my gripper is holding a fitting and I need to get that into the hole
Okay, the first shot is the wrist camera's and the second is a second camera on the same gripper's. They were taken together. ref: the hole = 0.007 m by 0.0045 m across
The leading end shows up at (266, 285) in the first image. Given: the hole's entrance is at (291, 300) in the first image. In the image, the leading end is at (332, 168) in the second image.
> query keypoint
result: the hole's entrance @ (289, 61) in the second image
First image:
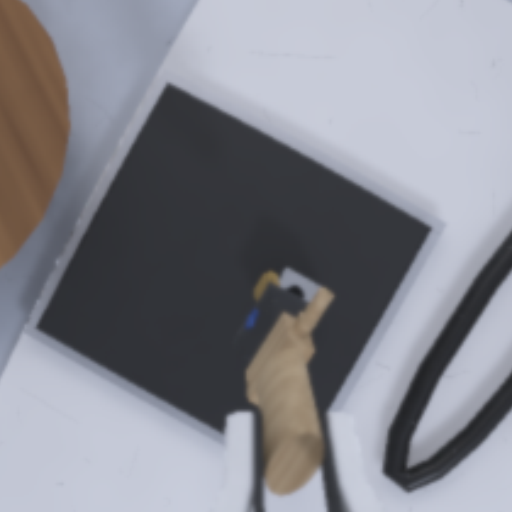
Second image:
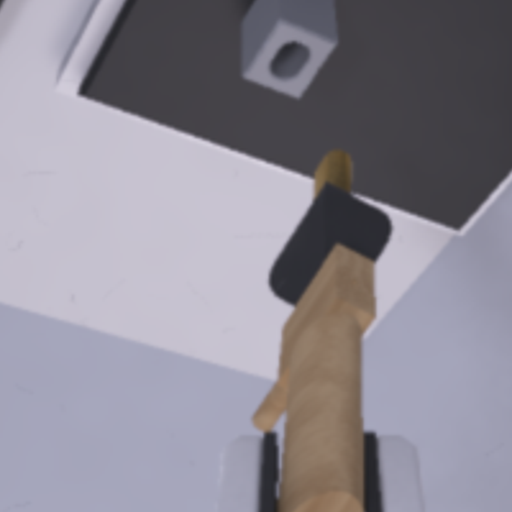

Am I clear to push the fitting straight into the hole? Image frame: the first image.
No. Tilt the fitting's back end 4 deg left and 18 deg toward the top of the picture, pivoting on its leading end. Move the fitting 5 mm right and 4 mm toward the bottom of the picture. Then slide it straight in.
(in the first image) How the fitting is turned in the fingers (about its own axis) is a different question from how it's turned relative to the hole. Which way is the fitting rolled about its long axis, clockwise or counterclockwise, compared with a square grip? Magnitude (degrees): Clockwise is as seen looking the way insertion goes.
30 deg clockwise
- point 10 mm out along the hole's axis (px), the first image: (291, 302)
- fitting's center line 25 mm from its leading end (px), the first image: (274, 334)
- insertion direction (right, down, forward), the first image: [0.04, -0.13, 0.99]
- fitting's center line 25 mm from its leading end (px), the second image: (329, 266)
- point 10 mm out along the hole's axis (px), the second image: (292, 107)
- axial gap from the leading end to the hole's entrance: 18 mm
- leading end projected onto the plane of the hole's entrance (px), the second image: (325, 81)
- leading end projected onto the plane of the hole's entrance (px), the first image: (268, 282)
